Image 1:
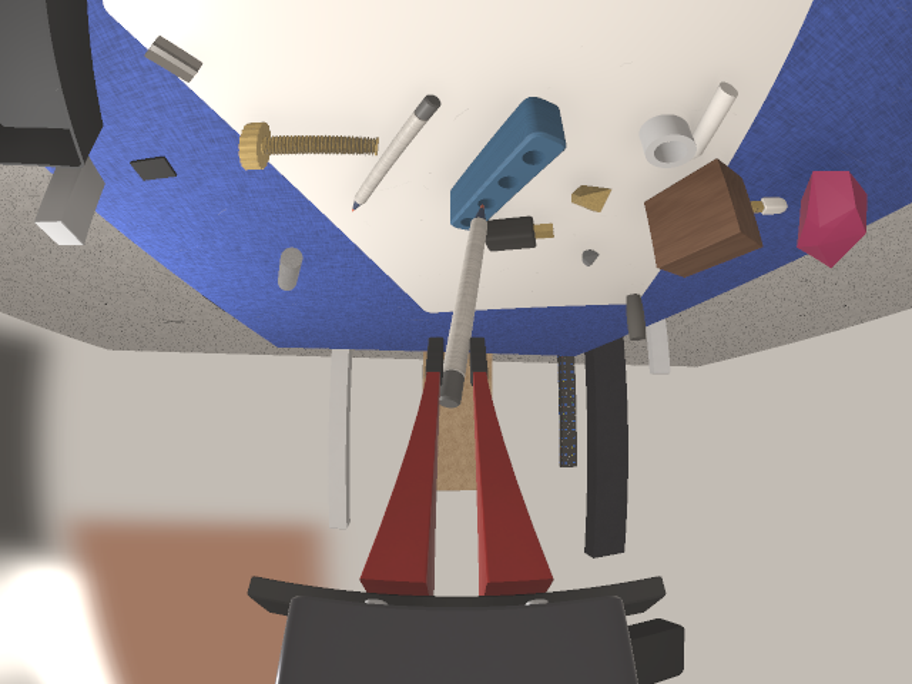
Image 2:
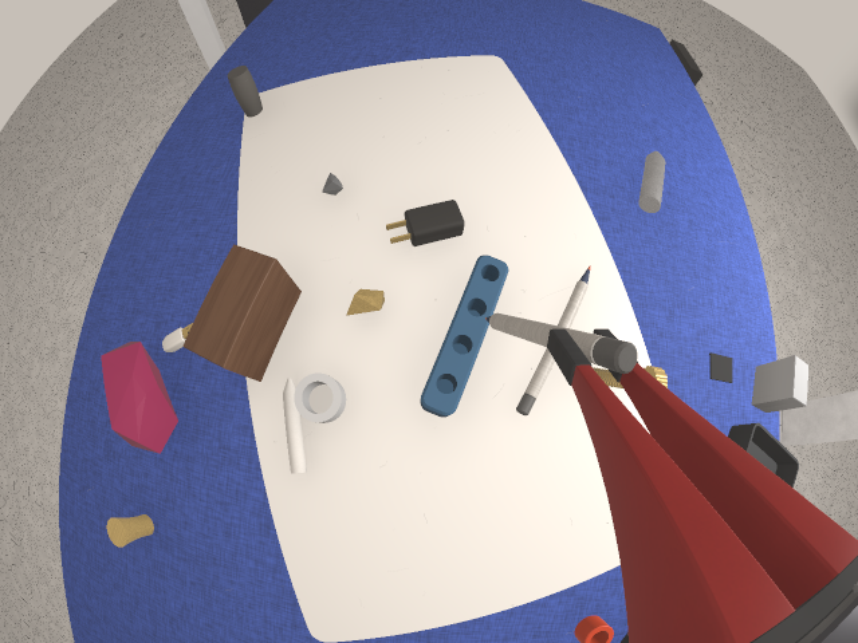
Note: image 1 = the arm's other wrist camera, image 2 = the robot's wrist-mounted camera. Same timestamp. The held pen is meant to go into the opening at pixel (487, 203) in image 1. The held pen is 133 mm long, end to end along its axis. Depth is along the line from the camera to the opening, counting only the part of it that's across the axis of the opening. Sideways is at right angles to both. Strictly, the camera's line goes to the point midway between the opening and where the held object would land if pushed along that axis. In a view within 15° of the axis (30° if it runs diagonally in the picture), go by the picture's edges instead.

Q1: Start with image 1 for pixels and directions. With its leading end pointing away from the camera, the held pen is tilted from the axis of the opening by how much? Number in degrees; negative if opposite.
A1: 23
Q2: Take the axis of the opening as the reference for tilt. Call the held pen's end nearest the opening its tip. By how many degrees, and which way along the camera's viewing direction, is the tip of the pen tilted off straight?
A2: 23° away from the camera
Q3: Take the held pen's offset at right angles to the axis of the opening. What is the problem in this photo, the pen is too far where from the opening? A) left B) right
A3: A
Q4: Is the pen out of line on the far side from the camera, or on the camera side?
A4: On the camera side, 10.2 mm.
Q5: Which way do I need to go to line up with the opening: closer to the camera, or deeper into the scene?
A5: Deeper into the scene.
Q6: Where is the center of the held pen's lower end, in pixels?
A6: (482, 204)
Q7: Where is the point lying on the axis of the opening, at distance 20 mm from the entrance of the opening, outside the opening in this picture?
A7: (488, 230)
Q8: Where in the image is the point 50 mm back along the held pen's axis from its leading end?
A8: (473, 258)
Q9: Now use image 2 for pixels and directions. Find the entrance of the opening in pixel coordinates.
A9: (477, 307)
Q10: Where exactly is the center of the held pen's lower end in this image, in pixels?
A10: (486, 318)
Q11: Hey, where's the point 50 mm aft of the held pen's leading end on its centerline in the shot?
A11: (518, 327)
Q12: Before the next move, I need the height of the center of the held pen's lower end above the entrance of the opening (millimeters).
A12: 7.1 mm
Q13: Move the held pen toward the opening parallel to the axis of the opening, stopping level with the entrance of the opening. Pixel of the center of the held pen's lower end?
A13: (484, 321)
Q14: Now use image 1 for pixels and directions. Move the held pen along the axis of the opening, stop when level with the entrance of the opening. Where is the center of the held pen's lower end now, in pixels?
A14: (482, 195)
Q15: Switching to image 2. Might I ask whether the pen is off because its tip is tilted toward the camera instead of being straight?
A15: No
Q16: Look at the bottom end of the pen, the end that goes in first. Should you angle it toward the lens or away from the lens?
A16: toward
